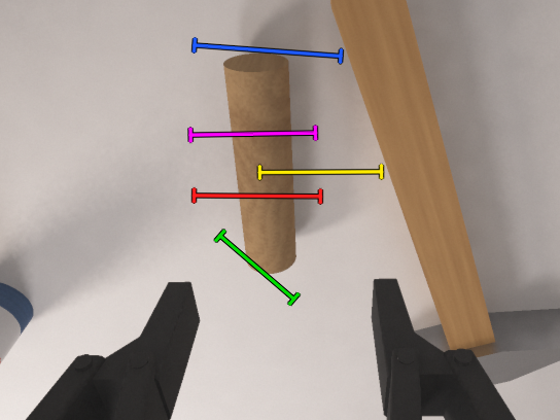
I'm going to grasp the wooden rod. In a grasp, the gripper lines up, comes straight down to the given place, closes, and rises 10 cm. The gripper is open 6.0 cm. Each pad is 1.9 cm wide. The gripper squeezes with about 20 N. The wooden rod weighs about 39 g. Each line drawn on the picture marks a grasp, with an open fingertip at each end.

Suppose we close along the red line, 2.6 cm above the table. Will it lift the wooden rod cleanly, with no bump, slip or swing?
No
